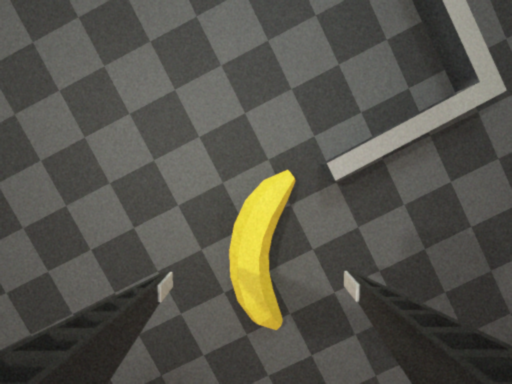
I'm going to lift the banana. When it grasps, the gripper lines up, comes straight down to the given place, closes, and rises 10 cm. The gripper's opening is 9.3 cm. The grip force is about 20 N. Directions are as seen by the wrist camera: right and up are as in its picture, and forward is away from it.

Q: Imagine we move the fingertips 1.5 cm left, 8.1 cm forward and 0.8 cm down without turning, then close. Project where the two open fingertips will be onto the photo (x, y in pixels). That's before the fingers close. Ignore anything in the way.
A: (187, 255) and (293, 254)

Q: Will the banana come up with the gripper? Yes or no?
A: Yes
